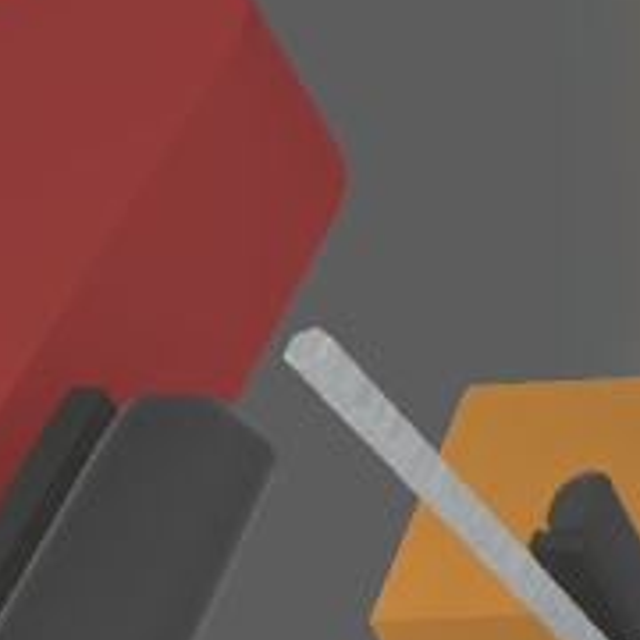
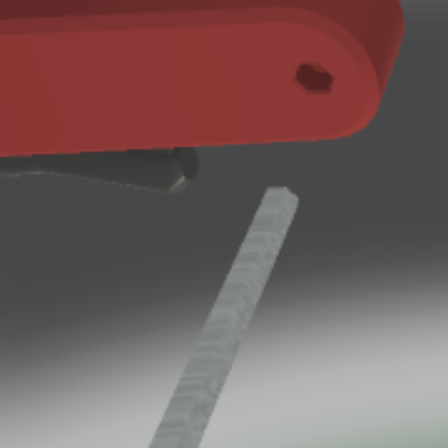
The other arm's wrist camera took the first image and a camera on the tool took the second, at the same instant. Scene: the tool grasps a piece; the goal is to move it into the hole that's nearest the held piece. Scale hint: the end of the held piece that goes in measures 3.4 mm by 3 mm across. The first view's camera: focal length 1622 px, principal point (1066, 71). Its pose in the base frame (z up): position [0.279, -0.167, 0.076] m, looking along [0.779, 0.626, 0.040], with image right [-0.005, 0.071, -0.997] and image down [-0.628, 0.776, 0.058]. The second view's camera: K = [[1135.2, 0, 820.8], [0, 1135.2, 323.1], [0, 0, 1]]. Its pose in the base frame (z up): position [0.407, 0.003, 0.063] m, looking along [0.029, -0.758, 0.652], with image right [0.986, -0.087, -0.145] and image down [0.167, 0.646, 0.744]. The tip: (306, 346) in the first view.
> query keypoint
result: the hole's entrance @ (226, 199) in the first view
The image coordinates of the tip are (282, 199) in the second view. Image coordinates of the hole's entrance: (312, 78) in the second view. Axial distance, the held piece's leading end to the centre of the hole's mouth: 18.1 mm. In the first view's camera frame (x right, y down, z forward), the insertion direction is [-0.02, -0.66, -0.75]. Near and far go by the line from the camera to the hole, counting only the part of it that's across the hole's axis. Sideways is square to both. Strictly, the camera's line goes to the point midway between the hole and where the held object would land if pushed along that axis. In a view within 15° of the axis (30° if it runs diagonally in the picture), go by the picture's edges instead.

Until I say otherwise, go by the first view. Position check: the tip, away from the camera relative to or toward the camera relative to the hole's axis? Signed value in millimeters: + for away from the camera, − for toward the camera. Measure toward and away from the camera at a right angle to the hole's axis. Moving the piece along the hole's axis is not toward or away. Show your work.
The first view: tip at (306, 346), hole at (226, 199)
The second view: tip at (282, 199), hole at (312, 78)
Let g be the gap along the axis, d the offset away from the first view's camera, and s the offset to the right in the first view
s ≈ -1.1 mm
In the first view it looks 11.4 mm out along the axis: 0.71 g - 0.7 d = 11.4
In the second view it looks 1.9 mm across the axis (right is positive): 0.97 d + 0.26 s = 1.9
Solving: g = 18.3 mm, d = 2.3 mm
Final answer: 2.3
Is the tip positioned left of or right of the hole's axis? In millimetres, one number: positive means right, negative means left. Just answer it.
-1.1
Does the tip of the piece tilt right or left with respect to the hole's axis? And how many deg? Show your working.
Tip at (306, 346)
50 mm back along its center line: (558, 613)
If it were straight, that would be at (509, 633)
The difference has a component of 51.8 px right
At about 11.86 px/mm, that's 51.8 / 11.86 = 4.4 mm
Its rear end leans asin(4.4 / 50) = 5° that way, so its tip points left
Final answer: left, 5°
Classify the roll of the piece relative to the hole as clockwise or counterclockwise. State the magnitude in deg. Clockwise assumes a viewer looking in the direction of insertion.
0°
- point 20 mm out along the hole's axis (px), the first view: (344, 371)
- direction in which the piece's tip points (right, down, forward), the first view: [-0.11, -0.63, -0.77]
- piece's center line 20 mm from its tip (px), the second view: (225, 328)
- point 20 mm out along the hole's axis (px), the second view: (262, 192)
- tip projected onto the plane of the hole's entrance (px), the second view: (325, 97)
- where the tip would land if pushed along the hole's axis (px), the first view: (194, 188)
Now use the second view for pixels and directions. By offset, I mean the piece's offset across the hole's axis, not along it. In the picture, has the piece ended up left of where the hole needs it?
No
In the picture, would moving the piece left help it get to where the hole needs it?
Yes
